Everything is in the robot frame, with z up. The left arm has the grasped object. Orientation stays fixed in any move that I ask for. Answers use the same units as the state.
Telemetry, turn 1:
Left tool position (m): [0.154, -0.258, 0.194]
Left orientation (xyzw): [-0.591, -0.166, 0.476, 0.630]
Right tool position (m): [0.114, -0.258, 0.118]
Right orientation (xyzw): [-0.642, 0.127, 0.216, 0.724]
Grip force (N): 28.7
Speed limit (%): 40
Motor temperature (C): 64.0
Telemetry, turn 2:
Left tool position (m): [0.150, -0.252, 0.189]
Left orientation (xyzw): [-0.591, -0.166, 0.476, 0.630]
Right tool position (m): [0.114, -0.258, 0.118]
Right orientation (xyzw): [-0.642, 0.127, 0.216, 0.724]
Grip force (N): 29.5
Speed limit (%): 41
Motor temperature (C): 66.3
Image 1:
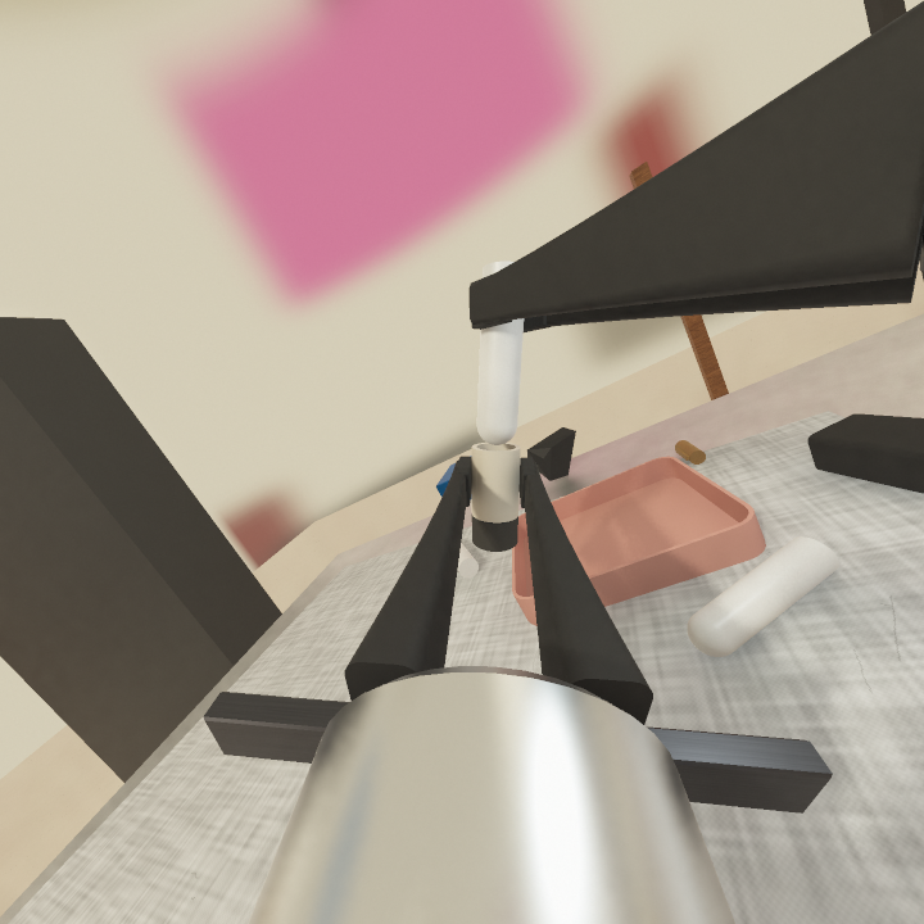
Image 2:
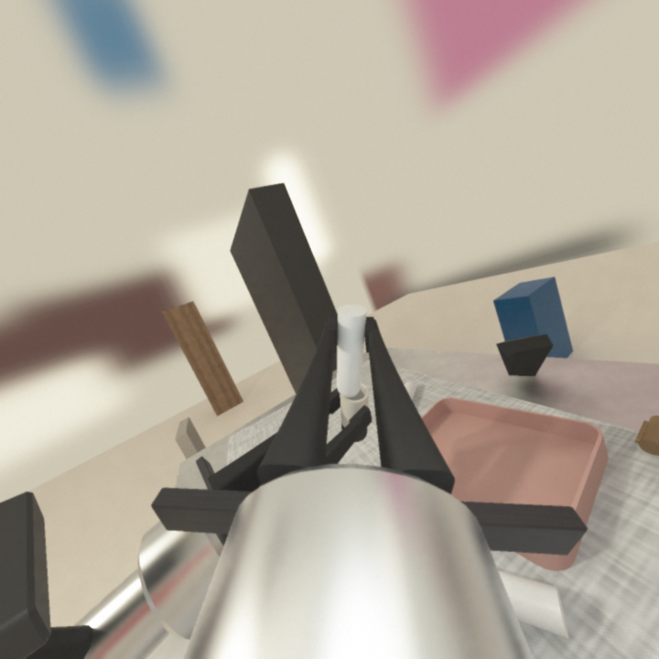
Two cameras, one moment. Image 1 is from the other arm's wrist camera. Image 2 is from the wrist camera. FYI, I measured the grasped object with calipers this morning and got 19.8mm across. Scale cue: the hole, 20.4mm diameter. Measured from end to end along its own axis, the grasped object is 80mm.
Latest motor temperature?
66.3 C
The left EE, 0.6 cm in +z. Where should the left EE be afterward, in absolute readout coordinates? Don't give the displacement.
[0.150, -0.252, 0.195]
